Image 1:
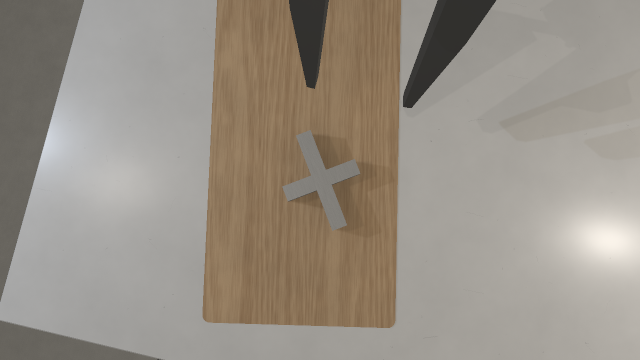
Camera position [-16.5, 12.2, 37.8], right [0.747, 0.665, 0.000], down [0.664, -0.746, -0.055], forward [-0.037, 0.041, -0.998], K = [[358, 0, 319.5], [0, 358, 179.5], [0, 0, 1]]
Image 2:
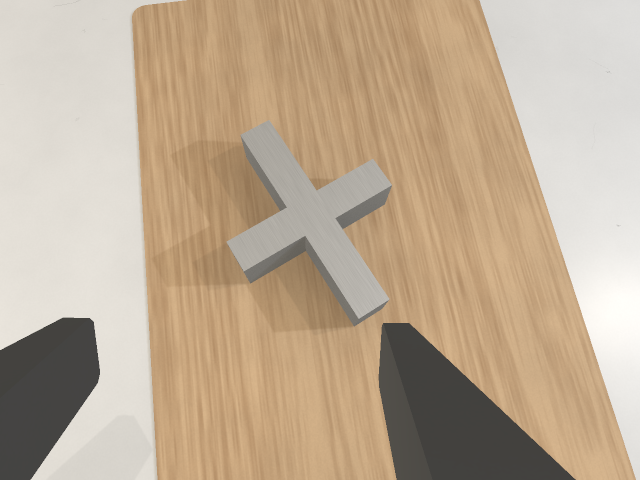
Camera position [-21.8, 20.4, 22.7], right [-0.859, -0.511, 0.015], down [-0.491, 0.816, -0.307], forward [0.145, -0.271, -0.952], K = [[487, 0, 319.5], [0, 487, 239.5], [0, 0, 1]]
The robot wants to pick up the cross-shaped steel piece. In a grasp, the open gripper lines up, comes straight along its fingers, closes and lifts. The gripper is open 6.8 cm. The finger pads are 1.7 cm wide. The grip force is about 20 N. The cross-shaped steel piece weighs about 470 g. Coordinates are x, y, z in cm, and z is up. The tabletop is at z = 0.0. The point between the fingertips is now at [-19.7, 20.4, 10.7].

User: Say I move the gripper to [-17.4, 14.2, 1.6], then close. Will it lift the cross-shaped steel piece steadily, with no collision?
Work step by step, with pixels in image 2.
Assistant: Open fingertips: [225, 222] and [373, 225]
Their height above the table: 1.6 cm
Way in: clear.
The fingers overlap it by 1.5 cm from their tips.
Width at the pads: 5.8 cm
Once gripped, the pads press on it about 20° from head-on.
Weight: about 470 g
Center of mass: [311, 221]
The pads can hold that.
Answer: Yes.

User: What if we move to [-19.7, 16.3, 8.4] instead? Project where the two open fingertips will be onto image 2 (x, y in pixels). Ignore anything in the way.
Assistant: [212, 239] and [433, 243]

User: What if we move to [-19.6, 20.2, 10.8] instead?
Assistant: [98, 335] and [381, 340]

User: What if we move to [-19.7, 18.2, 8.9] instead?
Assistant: [172, 285] and [408, 289]

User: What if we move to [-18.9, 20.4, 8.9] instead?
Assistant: [99, 337] and [344, 341]
